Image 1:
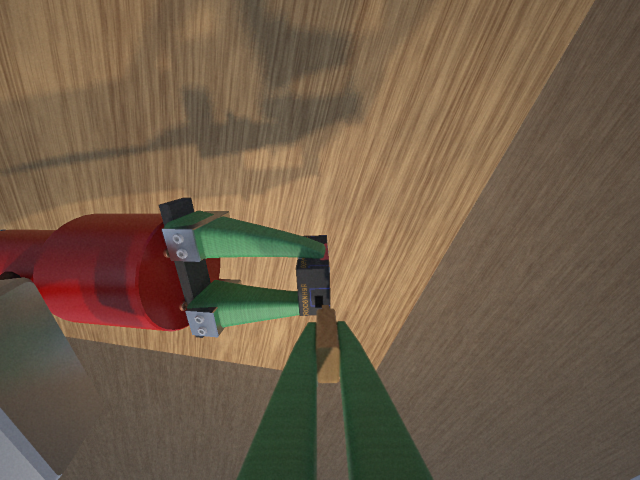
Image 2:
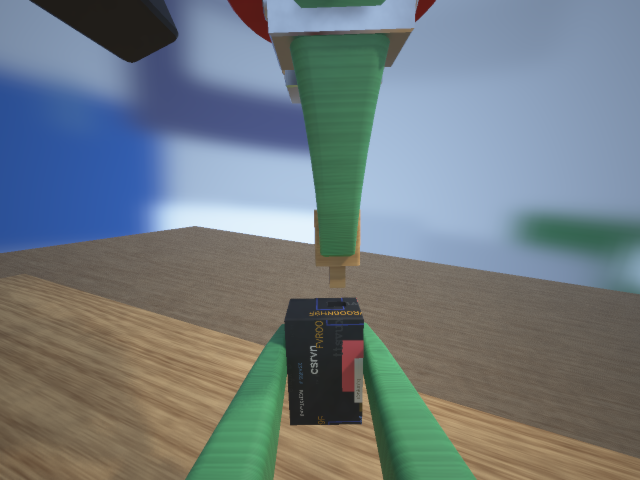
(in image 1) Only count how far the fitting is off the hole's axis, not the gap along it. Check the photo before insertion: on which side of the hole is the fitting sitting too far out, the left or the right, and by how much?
The right, 3.1 mm
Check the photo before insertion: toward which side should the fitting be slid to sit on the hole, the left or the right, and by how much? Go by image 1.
The left, 3.1 mm
